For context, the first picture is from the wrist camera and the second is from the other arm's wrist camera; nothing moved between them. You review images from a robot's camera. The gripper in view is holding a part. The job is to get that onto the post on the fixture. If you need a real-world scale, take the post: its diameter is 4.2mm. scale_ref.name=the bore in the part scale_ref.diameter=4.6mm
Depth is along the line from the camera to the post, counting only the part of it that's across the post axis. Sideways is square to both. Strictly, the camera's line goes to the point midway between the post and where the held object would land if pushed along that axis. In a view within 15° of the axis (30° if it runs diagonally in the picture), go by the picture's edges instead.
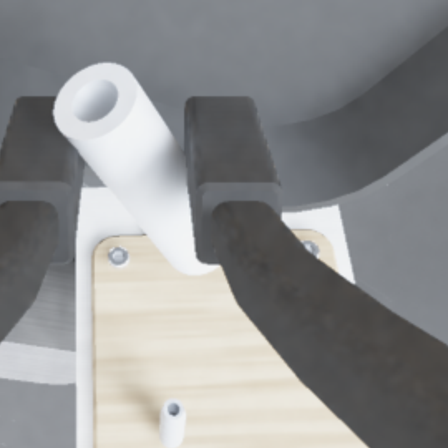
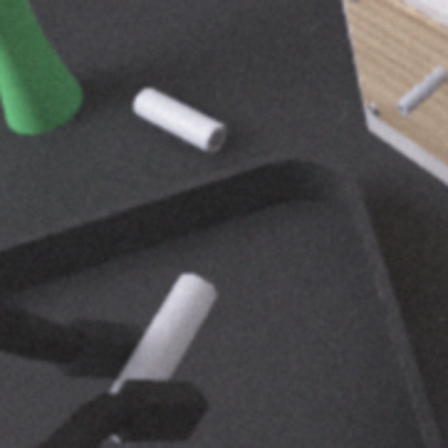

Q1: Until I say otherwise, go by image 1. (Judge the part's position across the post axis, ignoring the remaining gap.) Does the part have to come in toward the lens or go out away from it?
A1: in
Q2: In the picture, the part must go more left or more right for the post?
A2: More left
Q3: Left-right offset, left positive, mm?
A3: -0.9 mm
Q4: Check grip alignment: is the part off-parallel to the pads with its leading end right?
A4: yes
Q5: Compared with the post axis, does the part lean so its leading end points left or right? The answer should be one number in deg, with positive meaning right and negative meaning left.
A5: 22
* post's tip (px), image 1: [173, 409]
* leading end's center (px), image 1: [199, 241]
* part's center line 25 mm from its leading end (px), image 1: [113, 125]
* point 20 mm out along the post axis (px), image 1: [178, 366]
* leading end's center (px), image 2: [199, 286]
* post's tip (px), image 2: [401, 109]
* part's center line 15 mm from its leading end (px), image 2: [157, 356]
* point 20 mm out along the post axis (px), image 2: [338, 165]
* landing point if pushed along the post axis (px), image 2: [398, 110]
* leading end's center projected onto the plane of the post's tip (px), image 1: [180, 401]
